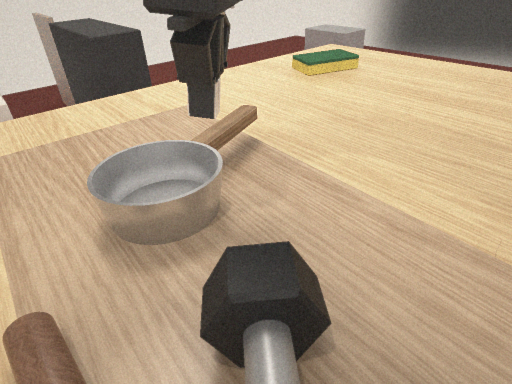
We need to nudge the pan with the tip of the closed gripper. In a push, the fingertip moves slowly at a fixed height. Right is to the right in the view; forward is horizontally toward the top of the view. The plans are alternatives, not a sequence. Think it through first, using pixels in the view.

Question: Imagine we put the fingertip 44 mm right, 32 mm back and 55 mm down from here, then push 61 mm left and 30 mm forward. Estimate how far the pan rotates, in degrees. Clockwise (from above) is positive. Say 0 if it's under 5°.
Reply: Center of mass: (170, 187)
Path: (262, 191) to (192, 175)
Looking along the push, its line passes 2 mm right of the center of mass.
That leaves almost no lever to turn it.
Answer: 0

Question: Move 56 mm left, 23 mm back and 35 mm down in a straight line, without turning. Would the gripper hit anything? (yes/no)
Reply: Path of the gripper's tip: (204, 113) to (135, 169)
Height above the table: 89 mm to 54 mm
Nothing is in the way.
Answer: no

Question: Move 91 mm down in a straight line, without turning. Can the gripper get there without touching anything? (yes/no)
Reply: Path of the gripper's tip: (204, 113) to (216, 207)
Height above the table: 89 mm to -2 mm
After 45 mm, a finger hits the pan at (222, 165).
Answer: no
